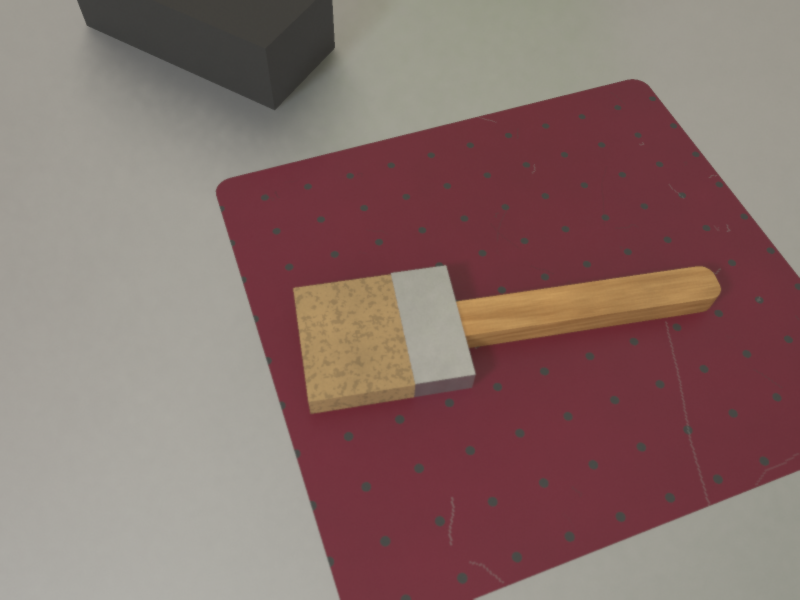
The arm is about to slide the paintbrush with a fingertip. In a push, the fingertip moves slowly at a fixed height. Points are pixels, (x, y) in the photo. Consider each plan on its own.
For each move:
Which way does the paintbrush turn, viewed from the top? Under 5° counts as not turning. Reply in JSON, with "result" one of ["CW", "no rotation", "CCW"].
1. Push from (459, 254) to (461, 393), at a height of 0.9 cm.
{"result": "CW"}
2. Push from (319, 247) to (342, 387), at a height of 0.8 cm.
{"result": "CCW"}
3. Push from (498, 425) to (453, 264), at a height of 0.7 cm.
{"result": "CCW"}
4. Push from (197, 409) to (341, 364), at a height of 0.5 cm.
{"result": "no rotation"}
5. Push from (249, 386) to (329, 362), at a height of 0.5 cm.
{"result": "no rotation"}
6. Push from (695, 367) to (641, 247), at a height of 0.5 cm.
{"result": "CCW"}
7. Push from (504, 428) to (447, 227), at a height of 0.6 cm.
{"result": "CCW"}
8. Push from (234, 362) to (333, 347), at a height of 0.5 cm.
{"result": "no rotation"}
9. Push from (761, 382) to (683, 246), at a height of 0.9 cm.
{"result": "CCW"}
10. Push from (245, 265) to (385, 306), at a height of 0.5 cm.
{"result": "CCW"}
